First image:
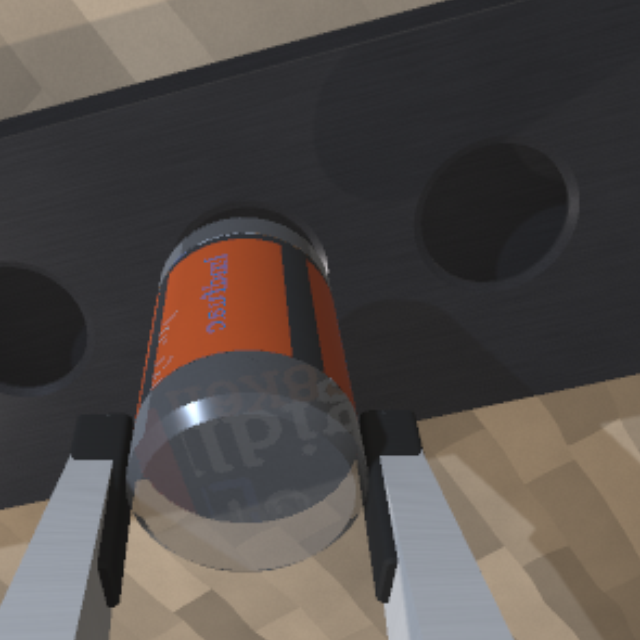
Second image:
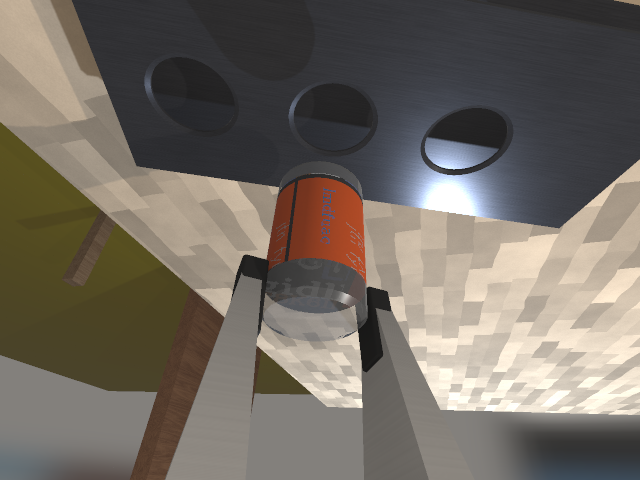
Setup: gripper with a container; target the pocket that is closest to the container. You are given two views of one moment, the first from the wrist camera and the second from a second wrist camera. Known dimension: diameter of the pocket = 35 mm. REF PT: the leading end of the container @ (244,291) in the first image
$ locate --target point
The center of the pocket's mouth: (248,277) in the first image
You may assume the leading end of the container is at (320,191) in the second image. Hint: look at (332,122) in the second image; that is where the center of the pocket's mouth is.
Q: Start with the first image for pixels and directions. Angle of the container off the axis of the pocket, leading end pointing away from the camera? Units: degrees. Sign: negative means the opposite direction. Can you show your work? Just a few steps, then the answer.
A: If it were straight, the container would be seen about 25° from end-on
It's seen about 29° from end-on
Its rear end leans 29 - 25 = 4° away from the camera, so its leading end points towards the camera
=> -4

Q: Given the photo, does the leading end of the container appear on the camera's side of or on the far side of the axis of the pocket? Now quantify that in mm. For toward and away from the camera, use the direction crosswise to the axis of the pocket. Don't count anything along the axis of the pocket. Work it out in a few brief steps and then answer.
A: The first image: leading end at (244,291), pocket at (248,277)
The second image: leading end at (320,191), pocket at (332,122)
Let g be the gap along the axis, d the offset away from the first image's camera, and s the offset to the right in the first image
s ≈ -0.9 mm
In the first image it looks 2.8 mm out along the axis: 0.41 g + 0.91 d + 0.01 s = 2.8
In the second image it looks 27.2 mm out along the axis: 0.59 g - 0.76 d - 0.27 s = 27.2
Solving: g = 31.4 mm, d = -11.1 mm
=> Camera's side, 11.1 mm
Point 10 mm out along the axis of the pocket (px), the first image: (248,294)
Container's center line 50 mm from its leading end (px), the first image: (246,458)
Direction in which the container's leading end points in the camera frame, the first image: [-0.02, -0.55, 0.84]
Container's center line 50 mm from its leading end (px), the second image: (313,297)
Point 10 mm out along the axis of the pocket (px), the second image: (331,136)
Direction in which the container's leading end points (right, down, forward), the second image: [0.04, -0.77, 0.63]
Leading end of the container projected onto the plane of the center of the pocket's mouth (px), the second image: (325,141)
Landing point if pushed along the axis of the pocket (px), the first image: (244,234)
